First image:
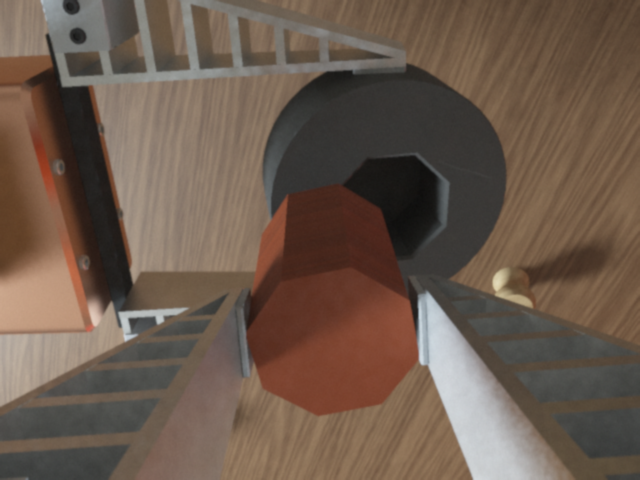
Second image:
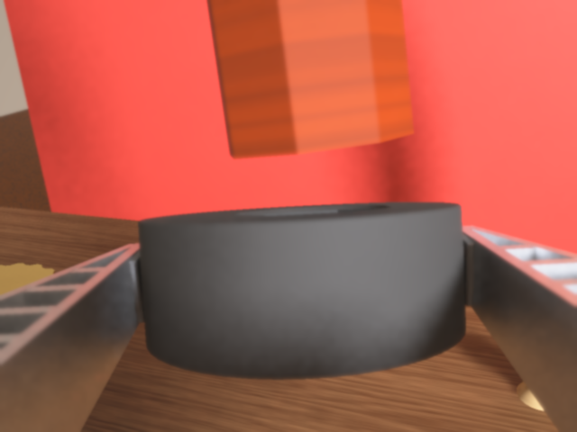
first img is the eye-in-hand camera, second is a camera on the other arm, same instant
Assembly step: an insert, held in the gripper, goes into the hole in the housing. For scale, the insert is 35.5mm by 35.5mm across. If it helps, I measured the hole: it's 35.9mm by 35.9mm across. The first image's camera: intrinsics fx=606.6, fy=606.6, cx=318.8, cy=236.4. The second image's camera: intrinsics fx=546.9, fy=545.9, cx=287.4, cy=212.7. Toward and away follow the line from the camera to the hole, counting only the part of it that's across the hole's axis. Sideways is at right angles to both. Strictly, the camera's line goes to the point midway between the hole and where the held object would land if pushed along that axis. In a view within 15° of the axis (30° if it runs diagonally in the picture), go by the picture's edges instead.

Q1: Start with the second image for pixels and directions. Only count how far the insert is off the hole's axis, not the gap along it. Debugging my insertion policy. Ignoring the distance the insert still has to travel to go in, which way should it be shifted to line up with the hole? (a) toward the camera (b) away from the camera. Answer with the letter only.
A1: b
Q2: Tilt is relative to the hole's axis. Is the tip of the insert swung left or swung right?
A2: It's swung right.
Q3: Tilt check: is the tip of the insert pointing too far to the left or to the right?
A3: right
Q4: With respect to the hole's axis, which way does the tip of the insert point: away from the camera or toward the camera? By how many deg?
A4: away, 7.9°
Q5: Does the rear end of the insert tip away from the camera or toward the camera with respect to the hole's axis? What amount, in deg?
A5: toward, 7.9°
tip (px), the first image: (326, 244)
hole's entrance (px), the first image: (391, 210)
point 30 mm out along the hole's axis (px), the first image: (419, 255)
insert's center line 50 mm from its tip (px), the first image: (333, 336)
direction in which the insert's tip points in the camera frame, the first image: [-0.02, -0.40, 0.92]
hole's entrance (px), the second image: (311, 210)
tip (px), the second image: (317, 144)
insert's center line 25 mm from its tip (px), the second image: (302, 18)
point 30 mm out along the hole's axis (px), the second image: (305, 89)
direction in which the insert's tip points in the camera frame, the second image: [0.13, 0.98, 0.18]
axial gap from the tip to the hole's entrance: 14.4 mm
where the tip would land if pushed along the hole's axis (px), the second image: (321, 214)
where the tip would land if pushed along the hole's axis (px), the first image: (318, 223)
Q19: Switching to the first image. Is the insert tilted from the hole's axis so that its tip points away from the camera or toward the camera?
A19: away
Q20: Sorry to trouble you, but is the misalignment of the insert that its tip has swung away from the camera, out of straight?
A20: Yes
